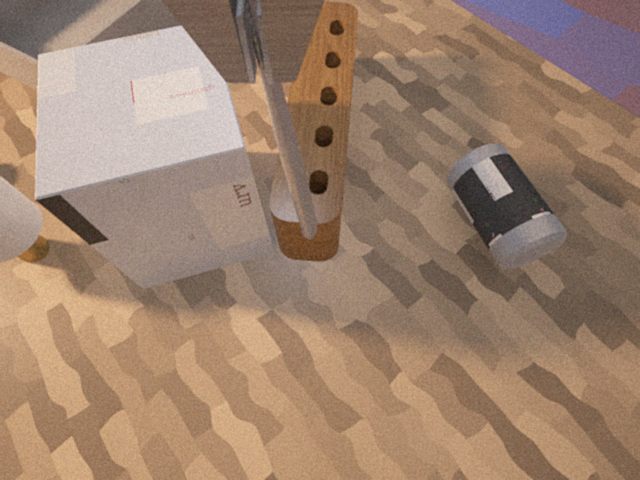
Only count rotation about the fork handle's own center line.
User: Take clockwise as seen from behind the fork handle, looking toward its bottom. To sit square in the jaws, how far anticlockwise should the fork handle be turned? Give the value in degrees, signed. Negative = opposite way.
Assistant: +32

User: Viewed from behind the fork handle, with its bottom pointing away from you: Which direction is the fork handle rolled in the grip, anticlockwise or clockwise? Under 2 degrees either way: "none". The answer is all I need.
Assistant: Clockwise

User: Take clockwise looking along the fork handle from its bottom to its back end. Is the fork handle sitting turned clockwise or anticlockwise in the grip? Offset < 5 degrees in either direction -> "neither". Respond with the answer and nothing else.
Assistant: Anticlockwise

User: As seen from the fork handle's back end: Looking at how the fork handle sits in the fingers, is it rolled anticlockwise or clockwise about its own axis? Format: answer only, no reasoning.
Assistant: Clockwise
